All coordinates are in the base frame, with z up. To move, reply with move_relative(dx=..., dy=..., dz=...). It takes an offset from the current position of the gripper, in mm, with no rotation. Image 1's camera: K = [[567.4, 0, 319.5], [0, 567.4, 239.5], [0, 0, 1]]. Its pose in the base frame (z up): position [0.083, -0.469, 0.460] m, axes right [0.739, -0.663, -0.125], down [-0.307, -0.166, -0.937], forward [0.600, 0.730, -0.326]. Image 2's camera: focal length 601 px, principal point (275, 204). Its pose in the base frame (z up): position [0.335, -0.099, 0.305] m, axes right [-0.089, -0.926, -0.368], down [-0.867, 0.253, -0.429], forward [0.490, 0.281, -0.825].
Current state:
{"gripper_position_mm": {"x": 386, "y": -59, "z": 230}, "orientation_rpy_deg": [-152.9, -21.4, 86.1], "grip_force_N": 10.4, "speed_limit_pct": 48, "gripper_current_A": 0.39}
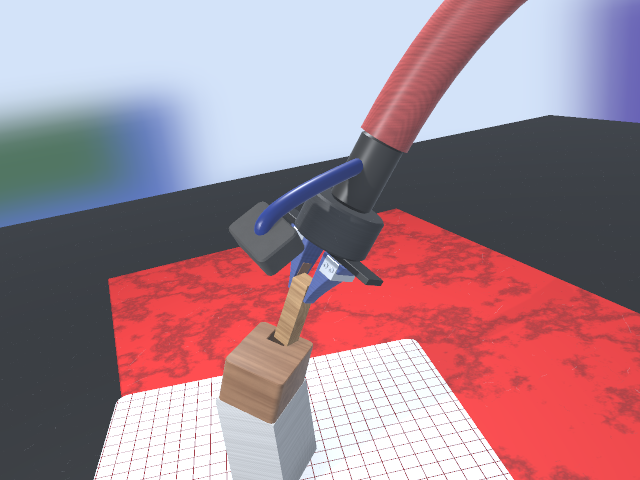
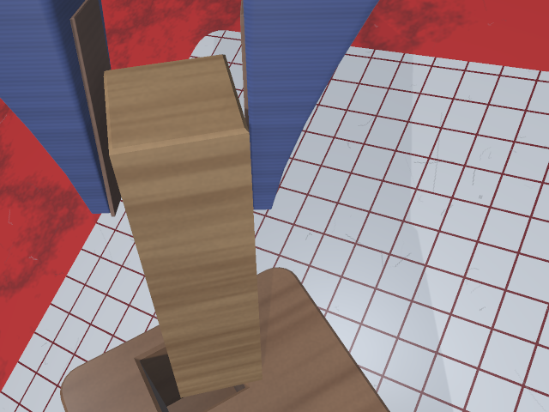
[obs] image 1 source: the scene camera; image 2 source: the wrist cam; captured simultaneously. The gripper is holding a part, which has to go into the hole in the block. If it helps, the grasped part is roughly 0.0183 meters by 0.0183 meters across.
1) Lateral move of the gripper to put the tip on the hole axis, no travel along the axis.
move_relative(dx=-4, dy=5, dz=2)
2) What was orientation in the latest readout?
[-152.9, -21.4, 86.1]
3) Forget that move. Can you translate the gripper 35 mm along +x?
move_relative(dx=35, dy=0, dz=0)
